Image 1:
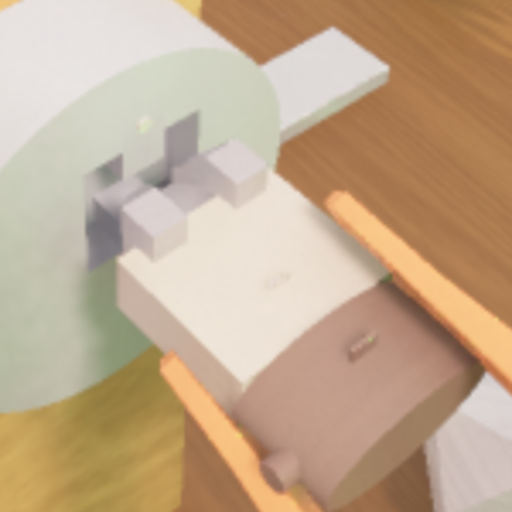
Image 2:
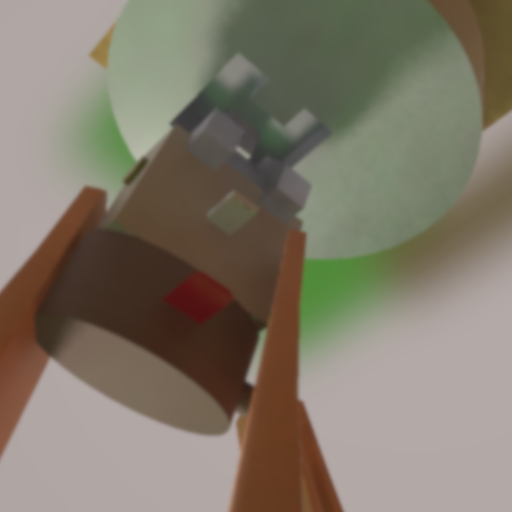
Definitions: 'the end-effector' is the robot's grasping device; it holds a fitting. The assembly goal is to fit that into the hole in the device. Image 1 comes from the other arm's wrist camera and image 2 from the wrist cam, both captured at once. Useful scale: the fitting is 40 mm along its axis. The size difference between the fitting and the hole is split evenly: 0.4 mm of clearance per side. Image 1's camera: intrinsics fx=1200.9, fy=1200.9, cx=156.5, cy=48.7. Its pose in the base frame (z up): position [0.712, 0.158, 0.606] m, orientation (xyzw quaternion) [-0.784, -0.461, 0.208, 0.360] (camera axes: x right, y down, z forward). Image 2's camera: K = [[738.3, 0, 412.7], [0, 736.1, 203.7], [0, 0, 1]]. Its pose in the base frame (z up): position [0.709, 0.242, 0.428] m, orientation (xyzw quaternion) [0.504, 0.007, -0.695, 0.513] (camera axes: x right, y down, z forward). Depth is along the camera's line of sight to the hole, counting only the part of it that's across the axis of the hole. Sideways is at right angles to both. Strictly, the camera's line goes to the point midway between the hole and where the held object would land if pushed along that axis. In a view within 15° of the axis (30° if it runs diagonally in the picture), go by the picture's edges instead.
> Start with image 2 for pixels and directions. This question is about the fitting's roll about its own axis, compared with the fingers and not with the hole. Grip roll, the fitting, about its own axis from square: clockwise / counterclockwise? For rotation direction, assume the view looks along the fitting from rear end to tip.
clockwise
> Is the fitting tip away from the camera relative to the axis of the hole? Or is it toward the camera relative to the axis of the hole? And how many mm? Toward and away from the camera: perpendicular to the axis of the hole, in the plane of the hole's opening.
4 mm away
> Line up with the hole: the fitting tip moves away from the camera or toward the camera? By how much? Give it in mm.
4 mm toward
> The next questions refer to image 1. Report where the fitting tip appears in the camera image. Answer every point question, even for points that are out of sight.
[158, 203]
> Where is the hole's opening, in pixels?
[143, 191]
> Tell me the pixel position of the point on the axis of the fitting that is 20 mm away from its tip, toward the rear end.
[274, 308]
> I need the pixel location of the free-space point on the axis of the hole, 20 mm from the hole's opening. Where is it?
[252, 292]
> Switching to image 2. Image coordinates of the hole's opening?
[250, 128]
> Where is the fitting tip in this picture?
[237, 164]
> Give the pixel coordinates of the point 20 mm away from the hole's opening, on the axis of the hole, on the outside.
[210, 211]
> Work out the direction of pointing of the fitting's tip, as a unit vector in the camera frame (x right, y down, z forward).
[0.09, -0.62, 0.78]
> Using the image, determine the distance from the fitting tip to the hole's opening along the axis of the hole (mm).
5
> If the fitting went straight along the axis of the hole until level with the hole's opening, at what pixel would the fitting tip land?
[246, 146]
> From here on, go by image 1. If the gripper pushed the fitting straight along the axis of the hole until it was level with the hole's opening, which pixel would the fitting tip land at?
[133, 180]
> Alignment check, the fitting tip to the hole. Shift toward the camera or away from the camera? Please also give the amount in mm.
4 mm away
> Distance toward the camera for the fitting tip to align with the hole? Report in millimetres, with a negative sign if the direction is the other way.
-4
